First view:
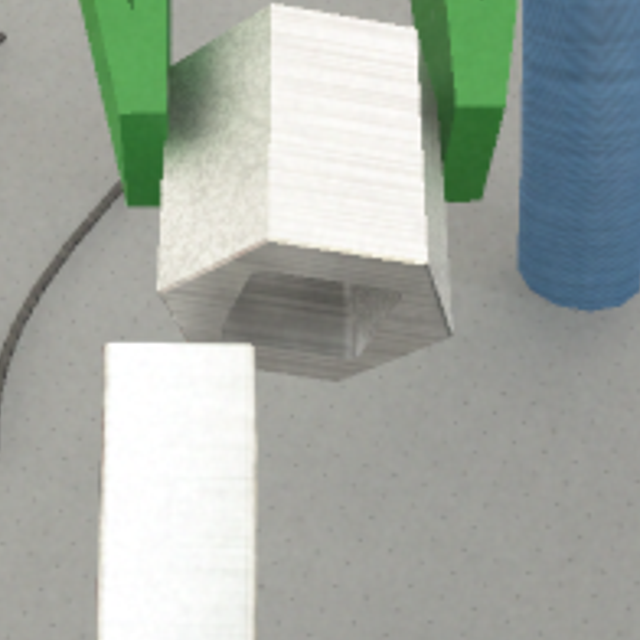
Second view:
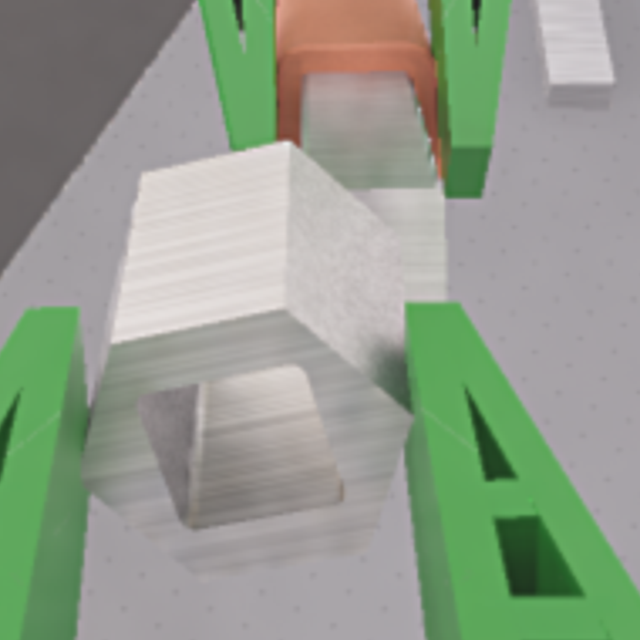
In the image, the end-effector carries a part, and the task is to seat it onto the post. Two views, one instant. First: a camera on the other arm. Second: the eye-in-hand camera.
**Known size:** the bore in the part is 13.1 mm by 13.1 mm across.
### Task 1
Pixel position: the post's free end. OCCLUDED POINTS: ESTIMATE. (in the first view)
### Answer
(180, 361)
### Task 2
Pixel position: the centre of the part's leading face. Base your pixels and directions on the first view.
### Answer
(306, 316)
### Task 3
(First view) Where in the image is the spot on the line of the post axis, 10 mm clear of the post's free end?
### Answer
(182, 250)
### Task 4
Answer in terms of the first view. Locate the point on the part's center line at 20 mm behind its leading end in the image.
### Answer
(305, 126)
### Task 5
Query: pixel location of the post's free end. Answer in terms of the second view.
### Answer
(374, 257)
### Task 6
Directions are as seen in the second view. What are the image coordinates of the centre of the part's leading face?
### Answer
(253, 265)
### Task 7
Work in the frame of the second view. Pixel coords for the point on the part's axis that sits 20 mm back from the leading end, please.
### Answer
(243, 414)
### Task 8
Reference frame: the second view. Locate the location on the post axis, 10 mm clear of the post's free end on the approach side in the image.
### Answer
(379, 299)
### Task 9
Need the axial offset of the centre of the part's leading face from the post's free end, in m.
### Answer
0.0039 m
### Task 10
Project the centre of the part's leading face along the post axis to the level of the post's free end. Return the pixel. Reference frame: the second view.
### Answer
(254, 250)
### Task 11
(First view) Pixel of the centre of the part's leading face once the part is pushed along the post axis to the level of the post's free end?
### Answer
(307, 361)
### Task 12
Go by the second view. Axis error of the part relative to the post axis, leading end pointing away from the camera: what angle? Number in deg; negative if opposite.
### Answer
-14
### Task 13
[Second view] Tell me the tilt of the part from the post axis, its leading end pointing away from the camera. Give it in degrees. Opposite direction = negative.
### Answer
-14
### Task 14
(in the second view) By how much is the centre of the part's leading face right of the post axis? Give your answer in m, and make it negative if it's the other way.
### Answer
-0.0108
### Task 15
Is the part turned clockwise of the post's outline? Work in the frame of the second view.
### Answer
No.
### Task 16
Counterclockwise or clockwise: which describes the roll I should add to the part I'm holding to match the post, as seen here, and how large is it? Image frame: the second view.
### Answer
Clockwise, 14°.
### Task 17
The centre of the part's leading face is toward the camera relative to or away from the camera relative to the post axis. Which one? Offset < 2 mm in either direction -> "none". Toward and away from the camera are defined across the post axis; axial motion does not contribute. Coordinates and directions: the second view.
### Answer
none
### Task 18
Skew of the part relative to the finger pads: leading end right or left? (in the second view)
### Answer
Right
